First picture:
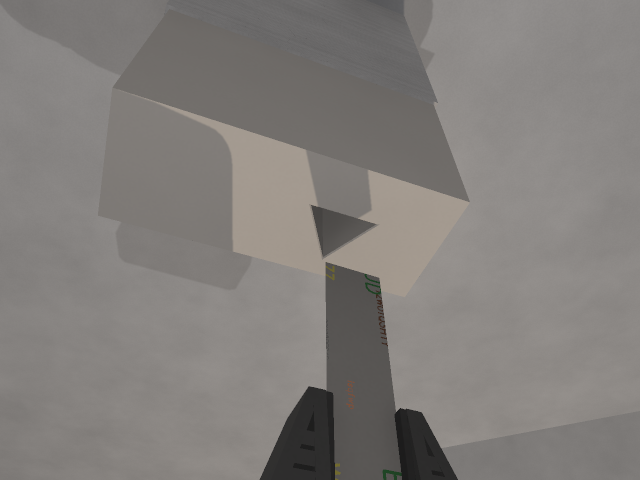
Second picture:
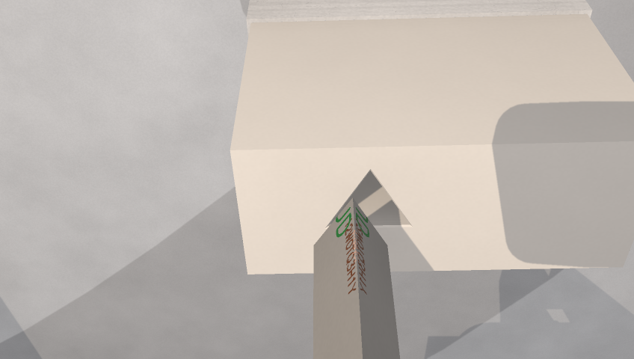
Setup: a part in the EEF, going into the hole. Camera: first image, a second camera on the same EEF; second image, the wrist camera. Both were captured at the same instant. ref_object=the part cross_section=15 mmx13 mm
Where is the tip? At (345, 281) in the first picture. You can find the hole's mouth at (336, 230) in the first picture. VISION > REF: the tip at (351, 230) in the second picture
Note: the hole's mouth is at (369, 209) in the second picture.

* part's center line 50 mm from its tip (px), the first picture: (356, 473)
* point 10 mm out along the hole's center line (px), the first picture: (337, 255)
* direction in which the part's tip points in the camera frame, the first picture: [0.00, -0.65, 0.76]
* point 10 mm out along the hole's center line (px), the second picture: (372, 241)
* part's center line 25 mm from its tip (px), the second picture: (357, 333)
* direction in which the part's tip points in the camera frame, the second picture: [0.00, -0.65, 0.76]
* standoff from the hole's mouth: 12.2 mm
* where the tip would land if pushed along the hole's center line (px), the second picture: (349, 189)
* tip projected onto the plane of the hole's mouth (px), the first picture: (344, 249)

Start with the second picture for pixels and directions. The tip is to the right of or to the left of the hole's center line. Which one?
left

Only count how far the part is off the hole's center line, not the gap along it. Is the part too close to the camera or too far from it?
Too close

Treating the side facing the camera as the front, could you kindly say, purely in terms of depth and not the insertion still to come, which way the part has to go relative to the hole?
Toward the back

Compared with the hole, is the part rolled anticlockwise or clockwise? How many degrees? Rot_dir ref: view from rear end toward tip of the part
clockwise, 2 degrees
